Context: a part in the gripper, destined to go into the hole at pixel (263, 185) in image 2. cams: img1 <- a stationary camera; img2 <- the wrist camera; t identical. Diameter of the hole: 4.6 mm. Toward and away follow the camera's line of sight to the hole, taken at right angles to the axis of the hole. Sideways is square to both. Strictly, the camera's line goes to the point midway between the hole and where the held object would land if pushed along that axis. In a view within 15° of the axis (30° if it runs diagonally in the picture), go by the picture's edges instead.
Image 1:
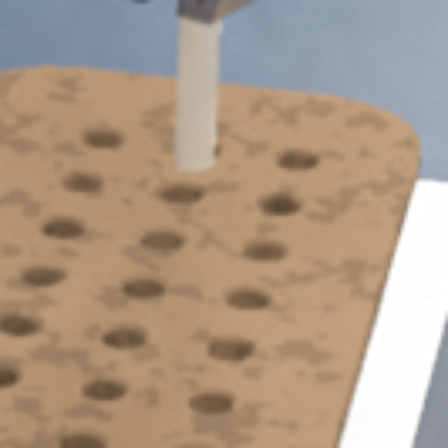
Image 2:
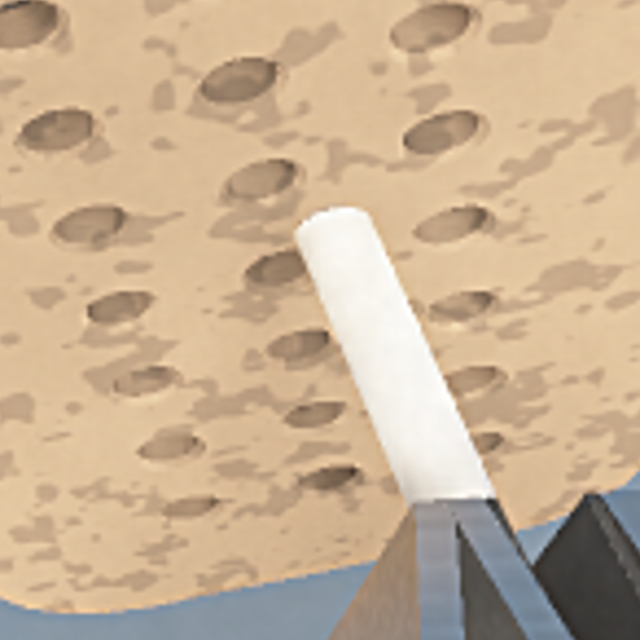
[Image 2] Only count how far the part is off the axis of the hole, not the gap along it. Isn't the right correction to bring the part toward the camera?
No
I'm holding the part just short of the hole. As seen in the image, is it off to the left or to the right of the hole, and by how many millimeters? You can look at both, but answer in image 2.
To the right, 2.8 mm
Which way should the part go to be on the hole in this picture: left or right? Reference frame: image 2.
left
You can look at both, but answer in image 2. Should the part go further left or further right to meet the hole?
left
